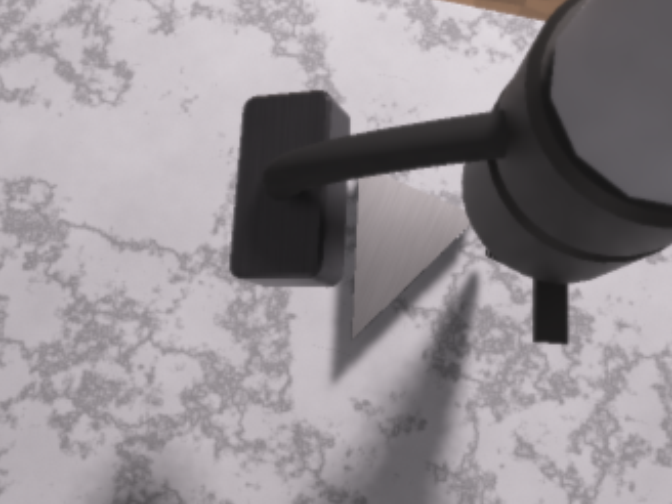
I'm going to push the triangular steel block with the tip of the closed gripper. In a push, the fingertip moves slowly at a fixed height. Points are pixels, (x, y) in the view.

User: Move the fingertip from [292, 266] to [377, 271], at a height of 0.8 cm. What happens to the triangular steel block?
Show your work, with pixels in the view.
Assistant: In the view, it goes mostly right.
The center of mass is at [395, 242].
The push's line passes below the center of mass.
Pushing right, below the center of mass, turns it counterclockwise.
Answer: It slides, and turns counterclockwise by about 15° (seen from above).
